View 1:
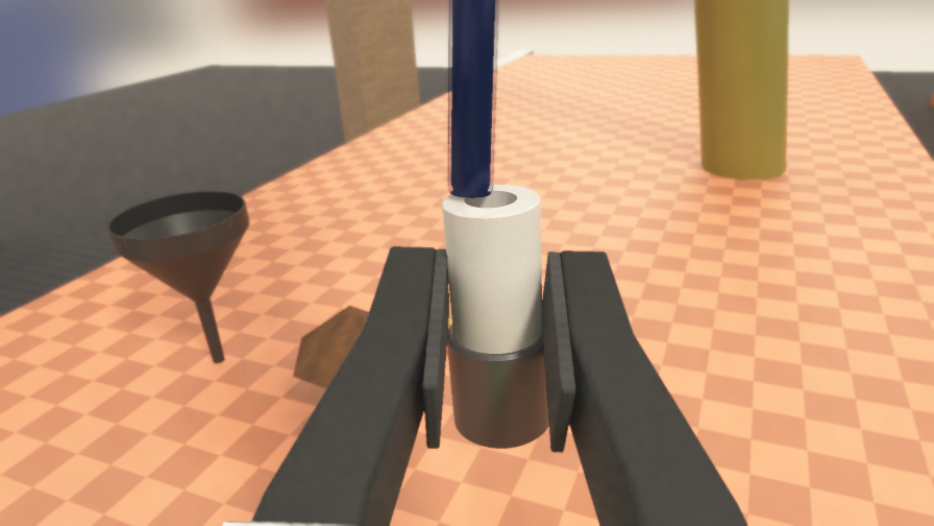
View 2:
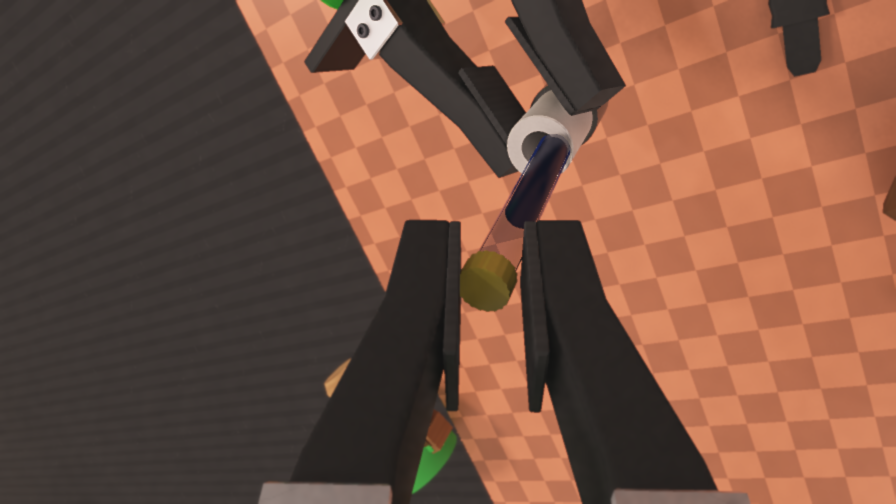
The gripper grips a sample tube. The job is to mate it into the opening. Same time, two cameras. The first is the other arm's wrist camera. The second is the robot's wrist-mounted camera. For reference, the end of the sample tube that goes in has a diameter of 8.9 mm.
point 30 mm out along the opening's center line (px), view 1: (481, 32)
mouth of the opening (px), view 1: (490, 199)
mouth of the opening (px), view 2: (539, 149)
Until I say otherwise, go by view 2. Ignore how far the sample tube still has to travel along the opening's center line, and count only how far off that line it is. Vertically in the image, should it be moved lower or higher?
Lower
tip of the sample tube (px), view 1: (470, 193)
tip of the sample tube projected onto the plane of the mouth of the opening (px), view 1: (470, 196)
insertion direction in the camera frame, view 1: [0.07, 0.91, 0.41]
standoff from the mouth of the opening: 0.6 mm
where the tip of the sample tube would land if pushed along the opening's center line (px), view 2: (555, 146)
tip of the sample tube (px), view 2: (555, 147)
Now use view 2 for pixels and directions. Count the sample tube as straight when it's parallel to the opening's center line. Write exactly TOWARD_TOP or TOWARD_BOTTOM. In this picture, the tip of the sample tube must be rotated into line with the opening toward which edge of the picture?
TOWARD_BOTTOM
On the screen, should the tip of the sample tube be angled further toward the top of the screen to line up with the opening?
No
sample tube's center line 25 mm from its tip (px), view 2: (531, 193)
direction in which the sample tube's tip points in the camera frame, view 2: [0.36, -0.57, 0.74]
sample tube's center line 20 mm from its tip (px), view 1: (472, 86)
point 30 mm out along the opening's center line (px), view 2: (507, 192)
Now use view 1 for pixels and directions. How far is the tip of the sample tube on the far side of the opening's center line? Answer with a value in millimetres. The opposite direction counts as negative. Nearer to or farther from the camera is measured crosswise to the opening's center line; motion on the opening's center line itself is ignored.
2.5
